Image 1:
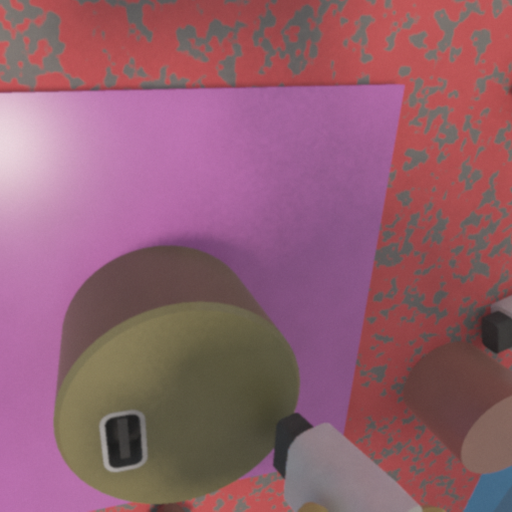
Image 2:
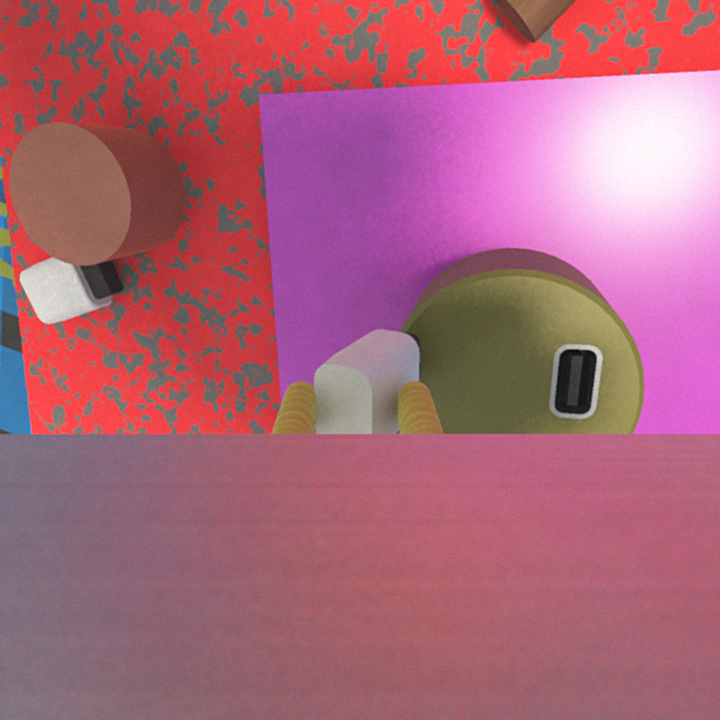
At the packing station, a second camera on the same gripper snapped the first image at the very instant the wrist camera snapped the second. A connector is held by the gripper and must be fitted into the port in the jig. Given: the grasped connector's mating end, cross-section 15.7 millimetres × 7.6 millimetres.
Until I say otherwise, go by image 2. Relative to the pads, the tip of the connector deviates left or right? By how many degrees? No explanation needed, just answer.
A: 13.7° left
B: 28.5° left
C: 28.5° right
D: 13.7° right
C
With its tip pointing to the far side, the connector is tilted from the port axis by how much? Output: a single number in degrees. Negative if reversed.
-1.1
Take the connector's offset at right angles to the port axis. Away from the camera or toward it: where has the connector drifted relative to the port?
Toward it
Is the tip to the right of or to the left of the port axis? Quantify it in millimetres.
39.6 mm left
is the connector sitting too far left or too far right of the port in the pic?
too far left
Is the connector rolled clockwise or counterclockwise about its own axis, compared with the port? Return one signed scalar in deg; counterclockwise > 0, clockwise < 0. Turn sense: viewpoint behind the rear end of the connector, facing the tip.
-1.1
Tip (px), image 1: (285, 439)
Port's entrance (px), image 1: (124, 441)
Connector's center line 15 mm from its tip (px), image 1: (331, 487)
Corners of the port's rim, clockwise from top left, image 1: (103, 418), (139, 412), (143, 463), (109, 469)
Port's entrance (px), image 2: (575, 382)
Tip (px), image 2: (405, 363)
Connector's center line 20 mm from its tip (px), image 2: (366, 394)
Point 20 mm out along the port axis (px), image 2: (587, 417)
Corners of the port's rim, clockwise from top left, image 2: (560, 348), (598, 350), (590, 415), (553, 412)
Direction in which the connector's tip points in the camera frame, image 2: [0.48, -0.33, 0.82]
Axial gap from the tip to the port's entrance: 4.7 mm
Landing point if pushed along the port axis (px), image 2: (408, 357)
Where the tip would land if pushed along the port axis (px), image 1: (277, 425)
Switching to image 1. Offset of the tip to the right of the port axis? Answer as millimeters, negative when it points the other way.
37.6
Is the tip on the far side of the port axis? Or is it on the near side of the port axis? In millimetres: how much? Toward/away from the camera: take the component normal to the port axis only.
13.6 mm to the far side
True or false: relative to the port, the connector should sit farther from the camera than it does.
False
